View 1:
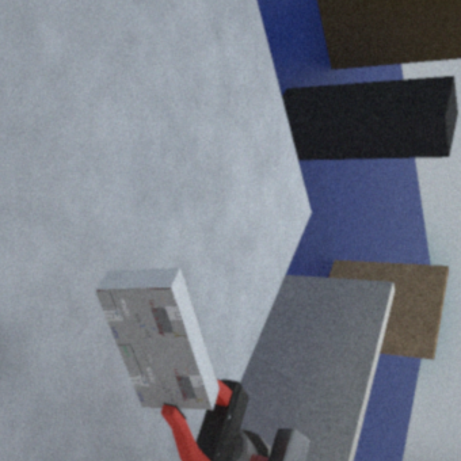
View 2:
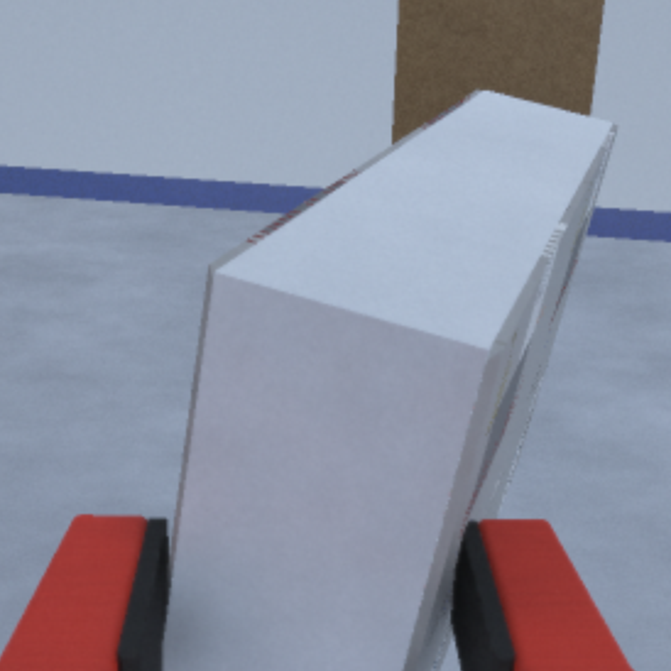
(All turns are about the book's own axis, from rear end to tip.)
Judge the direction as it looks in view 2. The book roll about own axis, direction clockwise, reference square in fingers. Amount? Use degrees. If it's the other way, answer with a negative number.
10
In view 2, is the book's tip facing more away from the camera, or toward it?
away
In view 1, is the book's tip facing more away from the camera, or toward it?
toward
